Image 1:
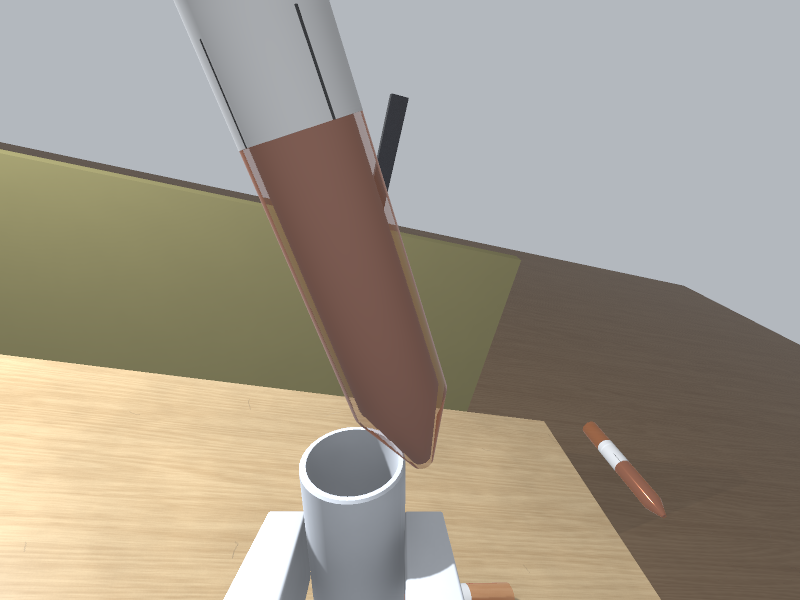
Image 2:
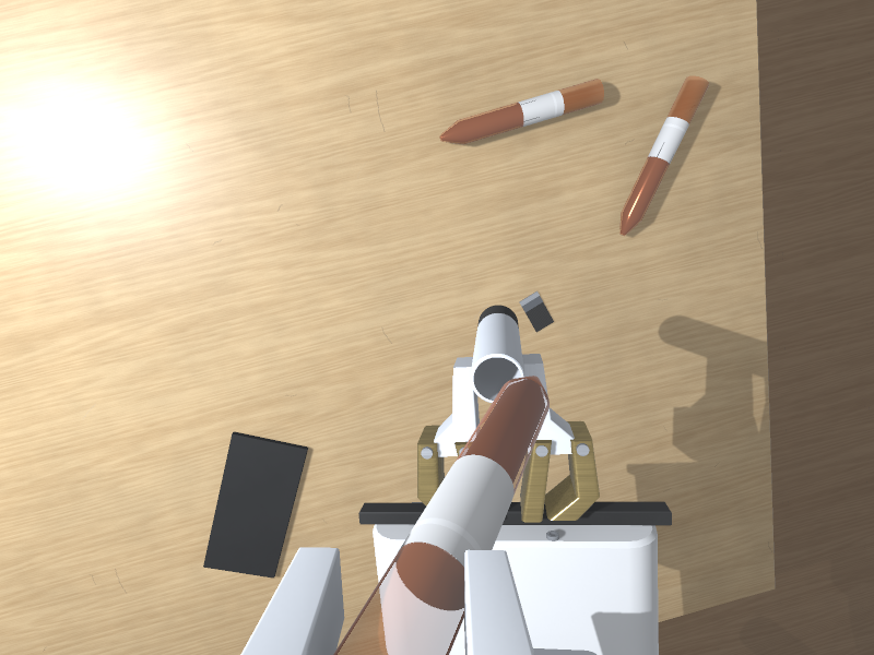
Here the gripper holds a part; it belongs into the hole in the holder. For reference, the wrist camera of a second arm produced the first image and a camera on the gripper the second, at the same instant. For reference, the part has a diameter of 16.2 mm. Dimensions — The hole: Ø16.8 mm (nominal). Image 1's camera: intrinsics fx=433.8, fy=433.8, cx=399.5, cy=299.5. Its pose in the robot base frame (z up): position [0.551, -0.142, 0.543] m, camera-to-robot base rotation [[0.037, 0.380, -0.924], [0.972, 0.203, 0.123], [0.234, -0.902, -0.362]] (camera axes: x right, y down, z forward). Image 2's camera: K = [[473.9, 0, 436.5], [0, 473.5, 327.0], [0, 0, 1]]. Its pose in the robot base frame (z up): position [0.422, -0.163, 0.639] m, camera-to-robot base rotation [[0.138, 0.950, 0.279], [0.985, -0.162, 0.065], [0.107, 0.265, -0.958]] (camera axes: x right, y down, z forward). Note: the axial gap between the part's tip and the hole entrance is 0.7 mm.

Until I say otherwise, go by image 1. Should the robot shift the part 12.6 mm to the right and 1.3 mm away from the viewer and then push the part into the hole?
No. That move goes the wrong way. Tilt the part's tail end 16.7° to the right, pivoting on its tip. Move the part 12.6 mm to the left and 1.3 mm away from the viewer. Then guide it straight in.
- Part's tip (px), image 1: (422, 460)
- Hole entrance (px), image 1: (352, 459)
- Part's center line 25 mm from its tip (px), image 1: (380, 344)
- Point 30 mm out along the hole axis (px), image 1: (344, 308)
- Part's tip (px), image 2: (534, 381)
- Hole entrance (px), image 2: (497, 379)
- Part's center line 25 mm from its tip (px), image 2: (515, 417)
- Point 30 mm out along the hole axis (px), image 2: (496, 420)
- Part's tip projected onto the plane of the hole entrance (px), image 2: (534, 380)
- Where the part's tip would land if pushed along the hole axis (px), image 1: (422, 463)
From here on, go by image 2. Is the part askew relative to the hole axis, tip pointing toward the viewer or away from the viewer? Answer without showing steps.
Toward
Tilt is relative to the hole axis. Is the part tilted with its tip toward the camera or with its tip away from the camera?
It's tilted 2.1° with its tip toward the camera.
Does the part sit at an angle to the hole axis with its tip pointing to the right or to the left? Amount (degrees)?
16.7° right
